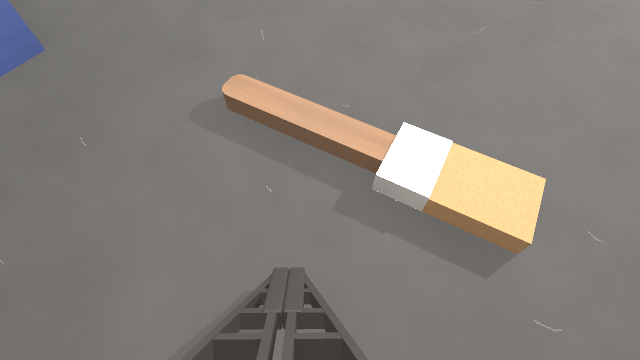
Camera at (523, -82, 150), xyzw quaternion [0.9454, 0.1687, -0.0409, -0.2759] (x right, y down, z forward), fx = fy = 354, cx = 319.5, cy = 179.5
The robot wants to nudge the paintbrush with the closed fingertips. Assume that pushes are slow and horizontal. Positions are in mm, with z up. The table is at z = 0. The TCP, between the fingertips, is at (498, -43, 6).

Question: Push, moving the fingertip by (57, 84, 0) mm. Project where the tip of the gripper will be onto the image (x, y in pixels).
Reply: (457, 158)

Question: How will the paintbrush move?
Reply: It slides, and turns counterclockwise by about 25° (seen from above).
